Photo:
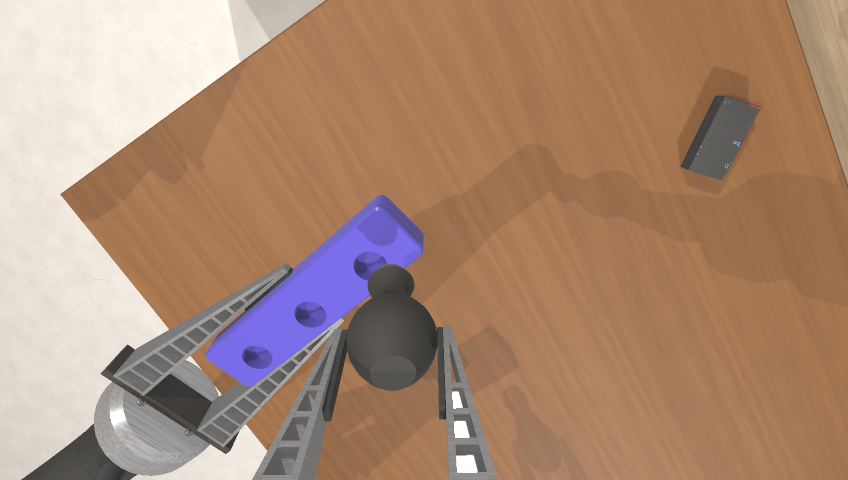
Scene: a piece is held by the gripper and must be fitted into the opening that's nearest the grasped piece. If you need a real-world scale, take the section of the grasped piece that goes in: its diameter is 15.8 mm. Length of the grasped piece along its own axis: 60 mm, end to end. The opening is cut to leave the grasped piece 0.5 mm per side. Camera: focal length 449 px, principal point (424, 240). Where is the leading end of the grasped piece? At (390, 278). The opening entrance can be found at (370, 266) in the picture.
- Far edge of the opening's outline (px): (368, 280)
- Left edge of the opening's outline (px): (353, 263)
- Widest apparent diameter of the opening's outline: 35 px
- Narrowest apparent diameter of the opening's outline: 29 px
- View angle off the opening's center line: 32°
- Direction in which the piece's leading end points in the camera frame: [-0.08, -0.45, 0.89]
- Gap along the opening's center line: 1.6 cm
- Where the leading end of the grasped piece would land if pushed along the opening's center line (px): (393, 260)
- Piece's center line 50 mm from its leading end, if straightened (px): (379, 354)
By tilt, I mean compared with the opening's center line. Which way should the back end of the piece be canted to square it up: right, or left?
It should be canted left.
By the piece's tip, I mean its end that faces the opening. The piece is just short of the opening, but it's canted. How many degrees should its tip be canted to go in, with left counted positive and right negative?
-5°
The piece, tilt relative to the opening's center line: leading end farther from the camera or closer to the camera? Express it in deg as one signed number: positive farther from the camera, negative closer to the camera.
2
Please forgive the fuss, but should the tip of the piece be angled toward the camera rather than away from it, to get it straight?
Yes
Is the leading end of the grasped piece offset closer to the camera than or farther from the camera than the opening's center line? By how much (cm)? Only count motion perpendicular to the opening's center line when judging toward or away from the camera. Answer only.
Closer, 0.6 cm
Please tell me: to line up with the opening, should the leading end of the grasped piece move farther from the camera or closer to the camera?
Farther
